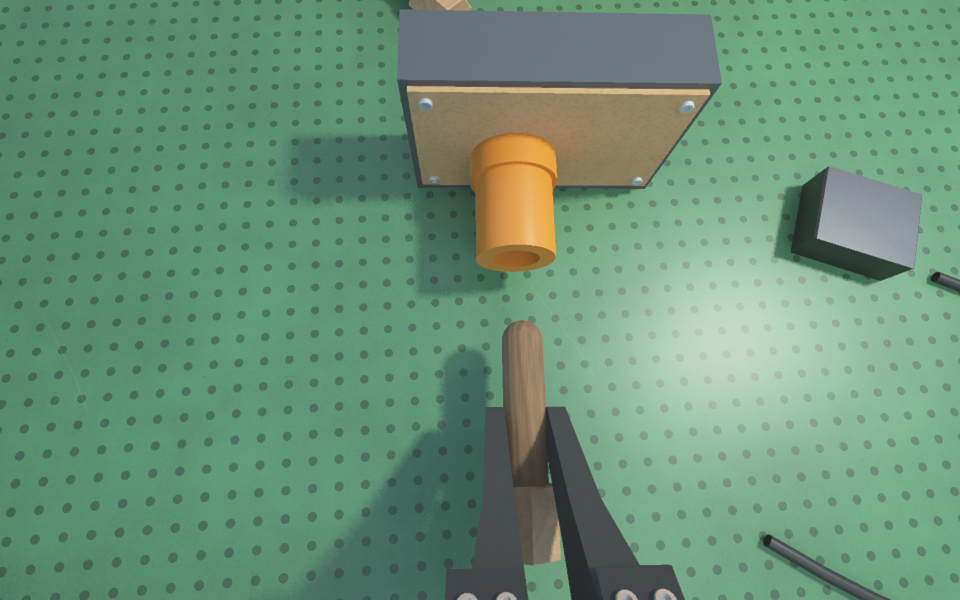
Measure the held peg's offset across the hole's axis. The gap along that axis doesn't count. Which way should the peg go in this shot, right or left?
It should go left.
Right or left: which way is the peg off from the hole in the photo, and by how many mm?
Right, 1.4 mm
